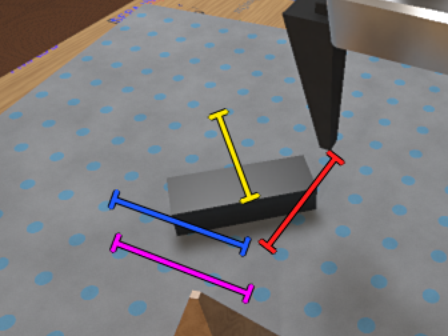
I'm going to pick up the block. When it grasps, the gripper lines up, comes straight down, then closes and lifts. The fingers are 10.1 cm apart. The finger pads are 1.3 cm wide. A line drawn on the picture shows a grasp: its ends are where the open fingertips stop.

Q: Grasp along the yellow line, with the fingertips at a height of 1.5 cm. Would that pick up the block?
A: No.
